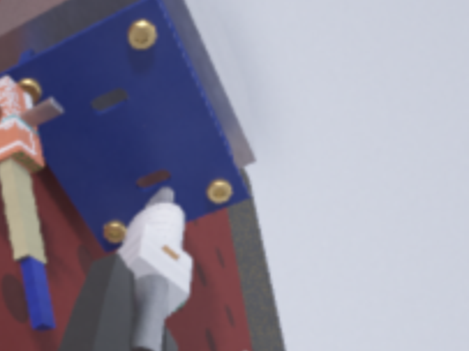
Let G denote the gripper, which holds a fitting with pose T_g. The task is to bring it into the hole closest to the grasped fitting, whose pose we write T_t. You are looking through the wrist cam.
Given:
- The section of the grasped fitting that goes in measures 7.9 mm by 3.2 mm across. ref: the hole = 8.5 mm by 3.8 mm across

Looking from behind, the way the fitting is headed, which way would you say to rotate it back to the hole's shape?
Clockwise.
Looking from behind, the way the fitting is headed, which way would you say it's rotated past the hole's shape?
Counterclockwise.
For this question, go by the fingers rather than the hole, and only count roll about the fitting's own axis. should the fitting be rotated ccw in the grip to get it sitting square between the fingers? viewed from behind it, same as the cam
no
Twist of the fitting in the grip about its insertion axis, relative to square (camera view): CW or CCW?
CCW
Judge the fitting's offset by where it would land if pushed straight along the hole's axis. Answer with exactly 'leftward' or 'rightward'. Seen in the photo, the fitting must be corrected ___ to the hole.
leftward
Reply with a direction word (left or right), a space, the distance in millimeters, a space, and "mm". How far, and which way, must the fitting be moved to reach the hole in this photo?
left 1.7 mm
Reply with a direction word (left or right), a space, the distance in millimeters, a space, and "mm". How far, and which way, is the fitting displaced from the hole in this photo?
right 1.7 mm
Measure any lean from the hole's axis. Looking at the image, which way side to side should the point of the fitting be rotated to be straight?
Left
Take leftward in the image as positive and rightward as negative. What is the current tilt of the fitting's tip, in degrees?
-4°
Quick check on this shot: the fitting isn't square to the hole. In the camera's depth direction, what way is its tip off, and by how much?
Away from the camera, 9°
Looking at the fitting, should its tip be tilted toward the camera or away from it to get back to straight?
toward
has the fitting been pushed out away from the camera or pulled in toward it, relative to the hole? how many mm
pushed out away from the camera, 2.2 mm
